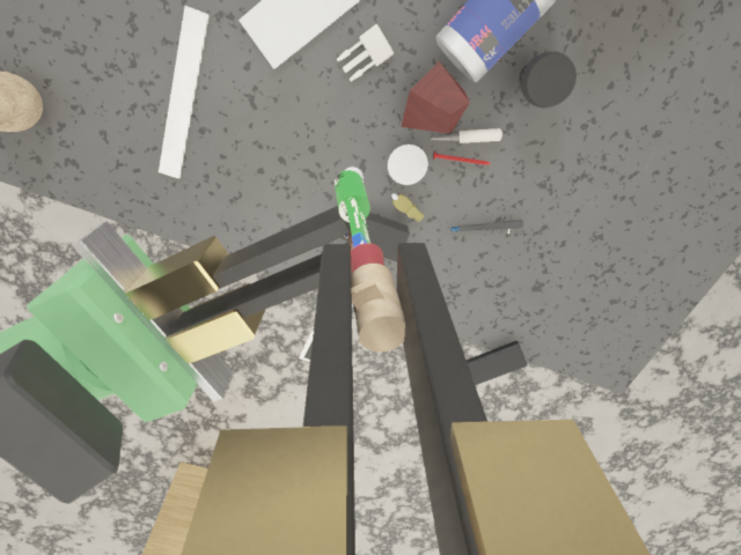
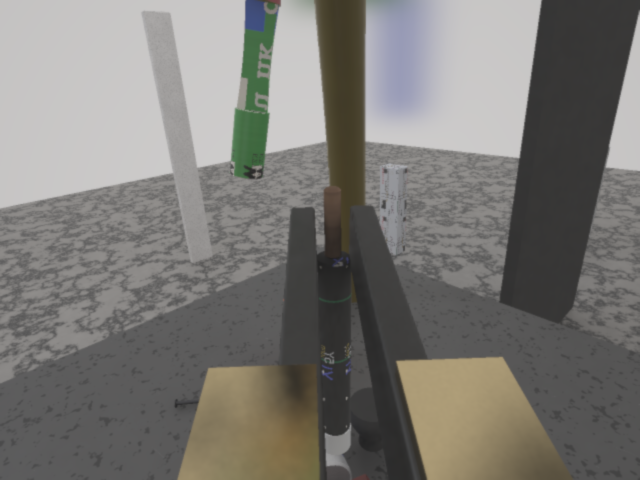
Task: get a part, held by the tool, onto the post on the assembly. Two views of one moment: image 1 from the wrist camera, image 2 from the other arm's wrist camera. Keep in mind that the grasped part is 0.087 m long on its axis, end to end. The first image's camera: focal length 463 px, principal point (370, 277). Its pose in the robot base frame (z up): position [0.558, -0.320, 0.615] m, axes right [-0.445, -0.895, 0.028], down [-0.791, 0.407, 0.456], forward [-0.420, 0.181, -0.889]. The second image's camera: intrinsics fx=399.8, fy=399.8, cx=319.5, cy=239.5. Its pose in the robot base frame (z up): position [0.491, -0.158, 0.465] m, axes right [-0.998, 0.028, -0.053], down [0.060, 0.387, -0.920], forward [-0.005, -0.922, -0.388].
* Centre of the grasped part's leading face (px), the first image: (348, 182)
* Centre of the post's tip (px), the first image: (355, 251)
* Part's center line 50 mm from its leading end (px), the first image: (364, 253)
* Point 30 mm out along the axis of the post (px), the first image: (356, 285)
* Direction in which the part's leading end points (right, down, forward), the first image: [-0.14, -0.60, 0.78]
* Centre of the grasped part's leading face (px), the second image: (246, 175)
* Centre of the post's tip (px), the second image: (332, 187)
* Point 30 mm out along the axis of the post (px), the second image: (331, 87)
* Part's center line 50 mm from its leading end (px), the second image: (261, 12)
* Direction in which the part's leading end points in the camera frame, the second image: [-0.16, 0.92, 0.36]
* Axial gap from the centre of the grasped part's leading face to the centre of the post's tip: 2.0 mm
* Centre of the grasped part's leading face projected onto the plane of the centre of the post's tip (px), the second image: (246, 180)
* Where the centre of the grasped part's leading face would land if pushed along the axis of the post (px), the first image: (348, 181)
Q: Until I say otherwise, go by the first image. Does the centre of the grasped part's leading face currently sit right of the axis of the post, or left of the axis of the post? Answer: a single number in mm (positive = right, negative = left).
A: -2.1
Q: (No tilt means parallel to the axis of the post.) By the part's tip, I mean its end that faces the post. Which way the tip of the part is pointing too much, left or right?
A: It points too much to the left.
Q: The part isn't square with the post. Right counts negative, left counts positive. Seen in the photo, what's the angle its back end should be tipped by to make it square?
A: 6°
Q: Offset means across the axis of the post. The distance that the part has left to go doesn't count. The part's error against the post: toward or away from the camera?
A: Toward
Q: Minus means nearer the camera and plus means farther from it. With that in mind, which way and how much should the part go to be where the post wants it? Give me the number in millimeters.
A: +31.2 mm
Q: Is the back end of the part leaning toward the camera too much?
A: No
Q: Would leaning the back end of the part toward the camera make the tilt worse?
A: No
